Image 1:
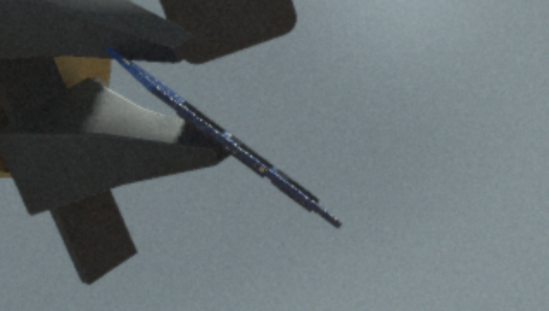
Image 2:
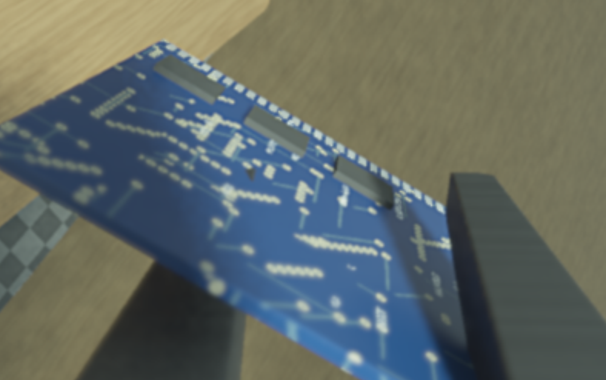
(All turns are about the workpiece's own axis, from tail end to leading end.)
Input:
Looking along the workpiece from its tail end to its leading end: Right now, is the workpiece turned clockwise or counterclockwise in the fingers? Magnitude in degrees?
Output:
Clockwise, 30°
